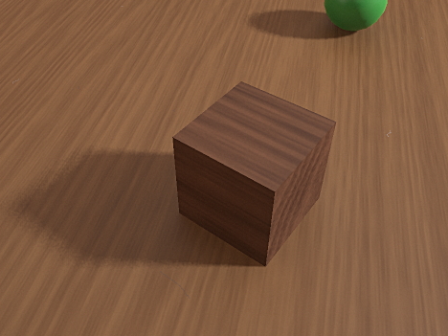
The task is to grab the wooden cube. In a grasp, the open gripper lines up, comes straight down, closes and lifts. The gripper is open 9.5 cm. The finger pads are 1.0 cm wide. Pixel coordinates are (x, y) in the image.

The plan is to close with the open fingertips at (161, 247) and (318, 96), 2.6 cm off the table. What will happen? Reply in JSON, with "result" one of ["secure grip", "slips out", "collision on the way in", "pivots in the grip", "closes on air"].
{"result": "secure grip"}
